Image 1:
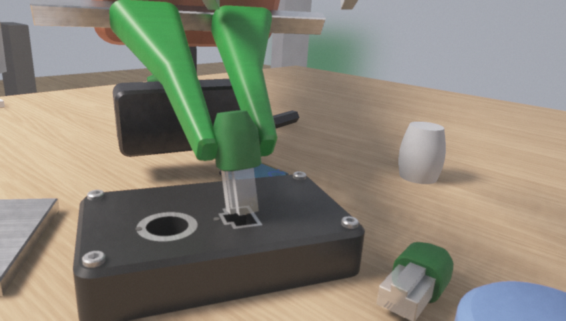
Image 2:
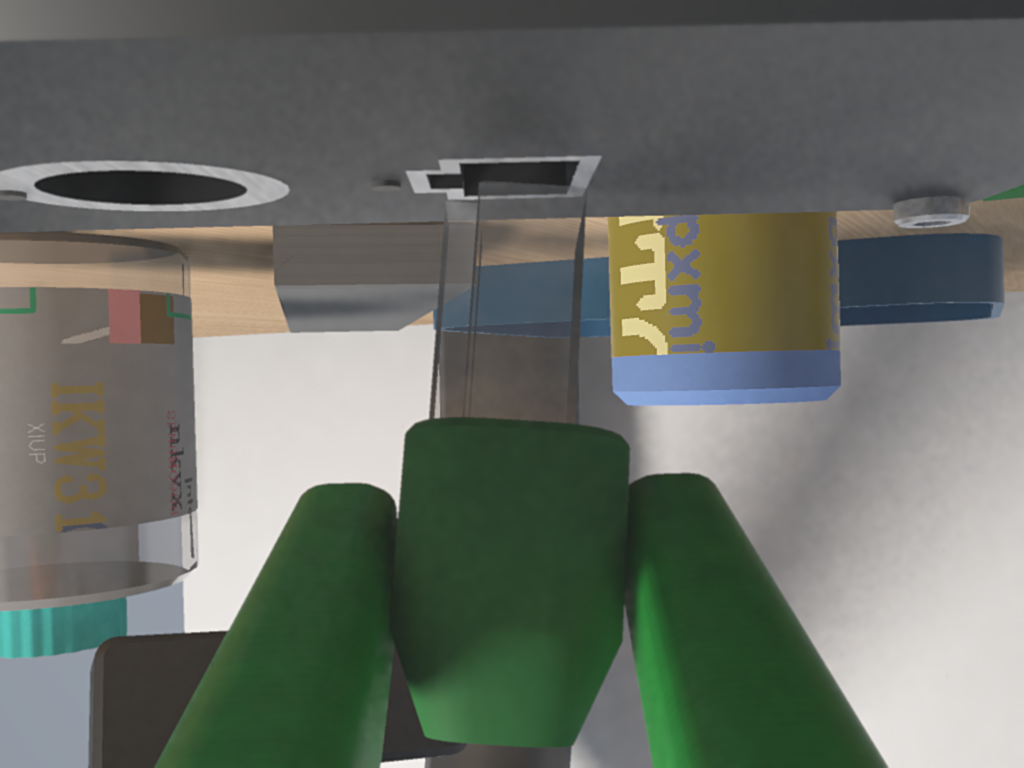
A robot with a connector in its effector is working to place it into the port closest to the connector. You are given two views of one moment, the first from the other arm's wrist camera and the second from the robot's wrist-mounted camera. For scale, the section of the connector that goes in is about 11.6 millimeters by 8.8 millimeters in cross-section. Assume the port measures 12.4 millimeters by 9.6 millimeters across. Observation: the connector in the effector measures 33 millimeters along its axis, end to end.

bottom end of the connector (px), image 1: (244, 209)
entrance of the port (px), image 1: (241, 216)
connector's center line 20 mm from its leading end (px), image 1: (236, 151)
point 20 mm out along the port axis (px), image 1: (243, 161)
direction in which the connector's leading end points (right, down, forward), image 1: [0.11, 0.98, 0.16]
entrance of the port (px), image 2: (517, 179)
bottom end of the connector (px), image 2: (530, 216)
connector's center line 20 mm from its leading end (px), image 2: (512, 519)
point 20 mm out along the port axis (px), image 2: (526, 481)
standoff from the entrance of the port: 2 mm
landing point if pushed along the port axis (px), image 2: (529, 178)
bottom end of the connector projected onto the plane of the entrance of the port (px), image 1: (243, 216)

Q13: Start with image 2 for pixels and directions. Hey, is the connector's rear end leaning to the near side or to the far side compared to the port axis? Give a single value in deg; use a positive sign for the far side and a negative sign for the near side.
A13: -13

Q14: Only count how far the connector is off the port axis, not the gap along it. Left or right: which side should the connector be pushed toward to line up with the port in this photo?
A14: left

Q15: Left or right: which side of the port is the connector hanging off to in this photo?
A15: right

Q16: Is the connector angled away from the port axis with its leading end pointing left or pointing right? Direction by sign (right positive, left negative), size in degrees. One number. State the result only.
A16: 5

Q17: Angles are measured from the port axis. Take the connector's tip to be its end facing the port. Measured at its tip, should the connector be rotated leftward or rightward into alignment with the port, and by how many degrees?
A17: Leftward, 5°

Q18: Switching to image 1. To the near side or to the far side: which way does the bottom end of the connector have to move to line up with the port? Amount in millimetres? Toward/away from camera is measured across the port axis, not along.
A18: 0 mm
